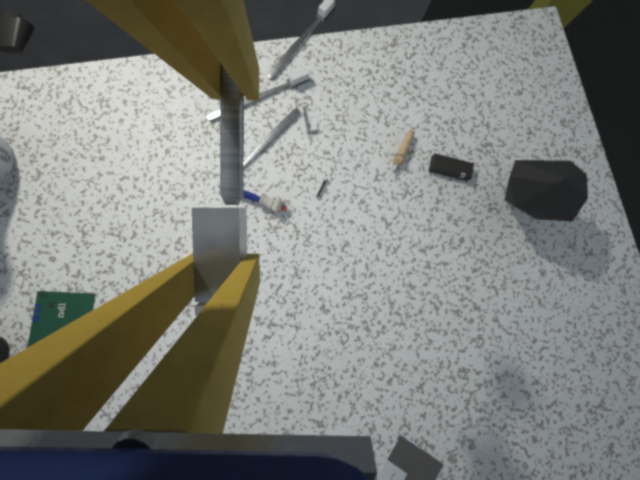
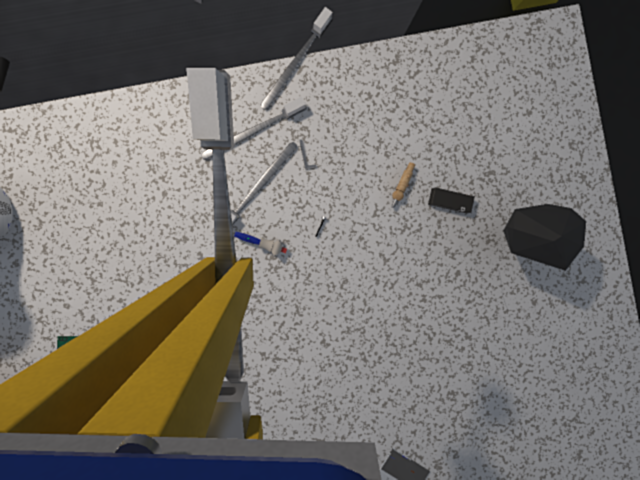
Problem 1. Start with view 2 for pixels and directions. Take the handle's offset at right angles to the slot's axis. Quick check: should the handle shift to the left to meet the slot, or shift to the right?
It should shift to the left.

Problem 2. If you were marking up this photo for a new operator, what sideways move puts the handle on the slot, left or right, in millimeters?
Left, 4.7 mm

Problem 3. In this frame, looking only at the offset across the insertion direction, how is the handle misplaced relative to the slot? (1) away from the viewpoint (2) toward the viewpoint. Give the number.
1
